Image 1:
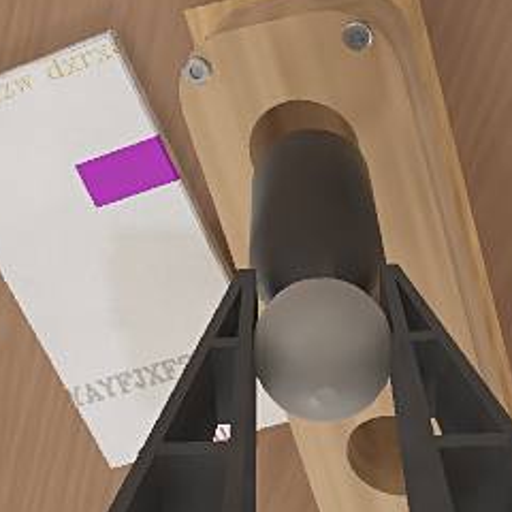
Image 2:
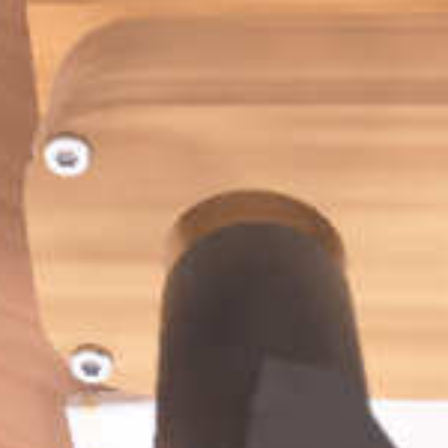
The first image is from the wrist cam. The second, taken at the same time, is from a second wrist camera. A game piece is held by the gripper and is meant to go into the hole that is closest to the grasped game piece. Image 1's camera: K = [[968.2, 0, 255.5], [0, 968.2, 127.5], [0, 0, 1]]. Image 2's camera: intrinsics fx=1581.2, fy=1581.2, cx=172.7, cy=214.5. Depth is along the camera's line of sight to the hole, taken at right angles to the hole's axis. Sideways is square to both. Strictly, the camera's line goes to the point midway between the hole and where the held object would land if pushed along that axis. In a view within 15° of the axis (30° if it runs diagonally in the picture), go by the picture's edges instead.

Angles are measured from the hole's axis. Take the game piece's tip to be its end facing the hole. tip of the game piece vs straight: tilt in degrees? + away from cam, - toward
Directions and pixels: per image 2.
+12°

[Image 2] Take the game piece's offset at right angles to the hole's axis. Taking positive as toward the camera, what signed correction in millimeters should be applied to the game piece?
-3.3 mm

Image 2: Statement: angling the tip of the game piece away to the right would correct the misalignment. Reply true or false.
true

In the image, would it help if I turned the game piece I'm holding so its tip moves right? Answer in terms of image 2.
Yes

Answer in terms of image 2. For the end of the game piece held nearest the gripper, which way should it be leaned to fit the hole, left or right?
left
